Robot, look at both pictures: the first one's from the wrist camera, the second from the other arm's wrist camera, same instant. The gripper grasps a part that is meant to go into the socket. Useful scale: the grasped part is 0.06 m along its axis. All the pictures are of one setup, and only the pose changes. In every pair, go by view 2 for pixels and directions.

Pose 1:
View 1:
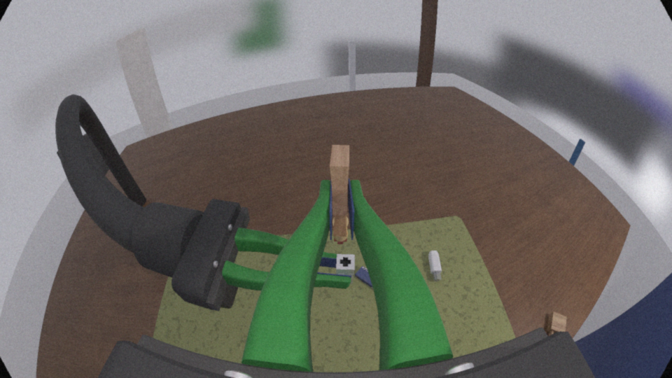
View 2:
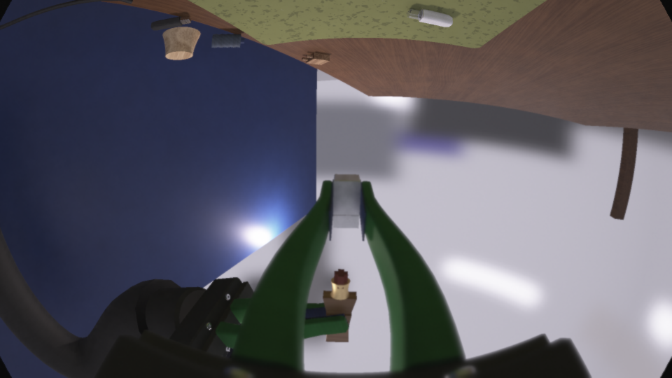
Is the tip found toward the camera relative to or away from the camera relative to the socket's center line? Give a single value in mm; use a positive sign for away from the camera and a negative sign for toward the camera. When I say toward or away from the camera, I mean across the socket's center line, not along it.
-3.9
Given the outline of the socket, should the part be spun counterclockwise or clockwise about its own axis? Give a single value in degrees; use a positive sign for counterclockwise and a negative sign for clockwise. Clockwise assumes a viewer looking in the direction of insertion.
0
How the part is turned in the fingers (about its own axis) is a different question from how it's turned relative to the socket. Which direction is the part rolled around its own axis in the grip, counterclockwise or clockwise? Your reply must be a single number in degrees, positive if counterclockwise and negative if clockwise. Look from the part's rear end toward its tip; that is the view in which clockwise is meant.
-3
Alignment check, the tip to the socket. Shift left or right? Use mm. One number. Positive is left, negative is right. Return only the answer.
-1.7
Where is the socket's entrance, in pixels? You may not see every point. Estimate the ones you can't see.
(345,222)
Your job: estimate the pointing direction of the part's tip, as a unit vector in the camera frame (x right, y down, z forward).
[0.03, -0.96, -0.28]
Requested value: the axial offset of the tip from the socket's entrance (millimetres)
29.3

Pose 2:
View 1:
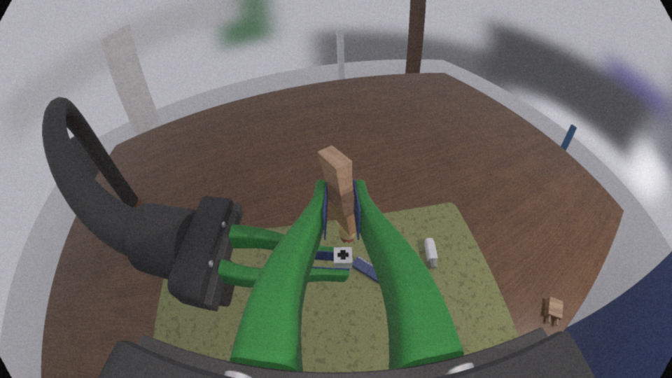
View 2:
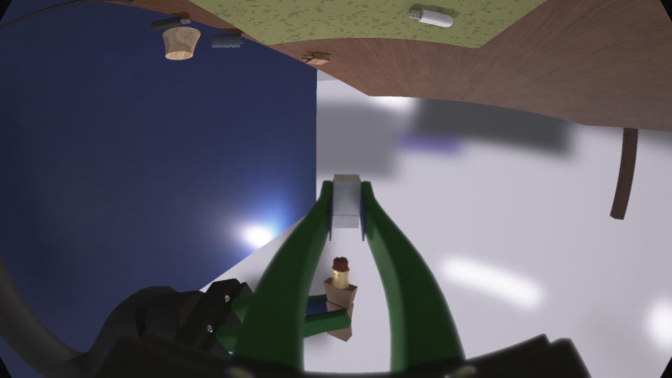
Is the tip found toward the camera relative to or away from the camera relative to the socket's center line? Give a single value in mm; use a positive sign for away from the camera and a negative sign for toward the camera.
+2.1
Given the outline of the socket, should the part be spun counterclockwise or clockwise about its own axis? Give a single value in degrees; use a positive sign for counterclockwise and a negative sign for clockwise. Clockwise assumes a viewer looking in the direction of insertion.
-32
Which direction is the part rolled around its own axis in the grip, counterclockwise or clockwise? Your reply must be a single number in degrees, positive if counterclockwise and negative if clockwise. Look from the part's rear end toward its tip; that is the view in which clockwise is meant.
+32
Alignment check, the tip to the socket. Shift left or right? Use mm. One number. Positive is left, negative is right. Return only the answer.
-2.2
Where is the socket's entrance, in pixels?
(345,222)
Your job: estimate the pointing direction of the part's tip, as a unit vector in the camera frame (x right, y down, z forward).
[0.01, -0.99, -0.17]
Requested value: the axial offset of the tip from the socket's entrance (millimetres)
24.3
